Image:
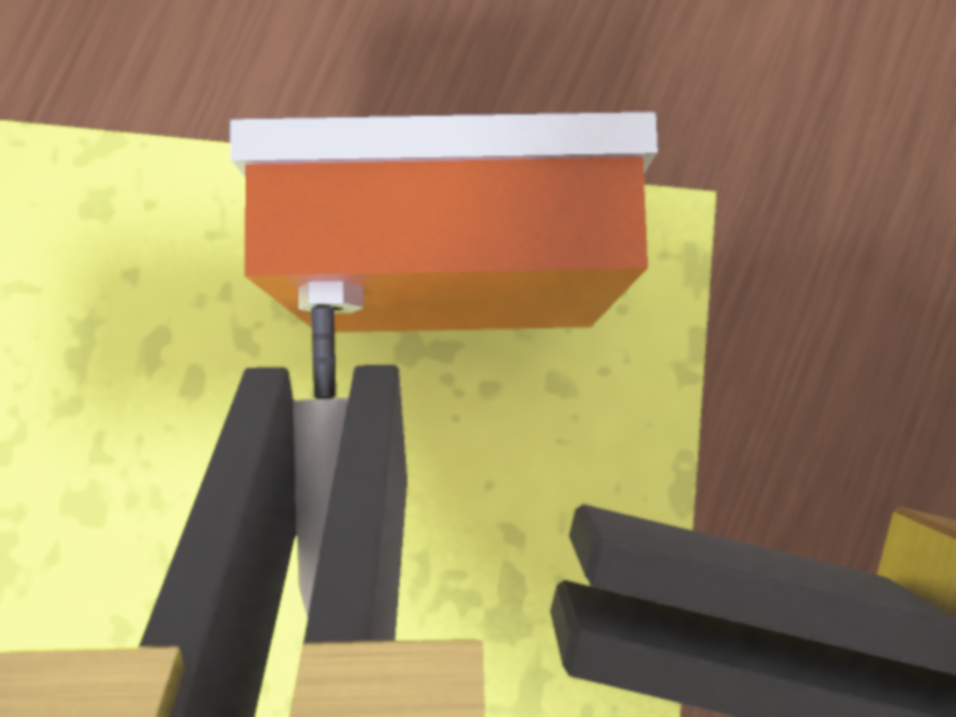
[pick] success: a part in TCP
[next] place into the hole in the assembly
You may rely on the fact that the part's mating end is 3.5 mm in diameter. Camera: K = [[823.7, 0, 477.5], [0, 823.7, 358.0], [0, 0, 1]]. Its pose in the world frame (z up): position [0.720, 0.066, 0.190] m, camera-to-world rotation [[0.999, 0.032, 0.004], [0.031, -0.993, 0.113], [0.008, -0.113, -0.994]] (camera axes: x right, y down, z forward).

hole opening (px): [330, 308]
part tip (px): [322, 305]
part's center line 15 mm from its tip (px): [325, 405]
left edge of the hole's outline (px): [317, 308]
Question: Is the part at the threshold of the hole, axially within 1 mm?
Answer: yes
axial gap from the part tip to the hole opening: 0.3 mm
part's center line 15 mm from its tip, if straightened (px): [322, 405]
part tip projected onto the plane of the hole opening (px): [322, 303]
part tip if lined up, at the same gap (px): [330, 310]
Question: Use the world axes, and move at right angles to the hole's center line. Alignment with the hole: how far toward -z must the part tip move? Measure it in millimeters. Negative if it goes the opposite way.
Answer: 4.1
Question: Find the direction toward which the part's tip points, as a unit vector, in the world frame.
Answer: [-0.06, 0.99, 0.11]
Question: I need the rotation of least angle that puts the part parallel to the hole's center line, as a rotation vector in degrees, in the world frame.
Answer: [-6, 0, 0]
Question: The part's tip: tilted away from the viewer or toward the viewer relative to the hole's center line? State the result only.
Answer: toward
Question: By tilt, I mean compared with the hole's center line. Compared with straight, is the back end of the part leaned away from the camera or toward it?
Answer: Away from the camera
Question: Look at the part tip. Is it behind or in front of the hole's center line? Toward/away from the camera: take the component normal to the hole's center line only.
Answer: in front
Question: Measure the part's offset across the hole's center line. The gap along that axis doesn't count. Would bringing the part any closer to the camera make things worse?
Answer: Yes
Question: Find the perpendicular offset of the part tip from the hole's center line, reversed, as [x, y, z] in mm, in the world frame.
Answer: [0.6, 0.0, -4.1]
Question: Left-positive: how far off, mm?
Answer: 1.3 mm
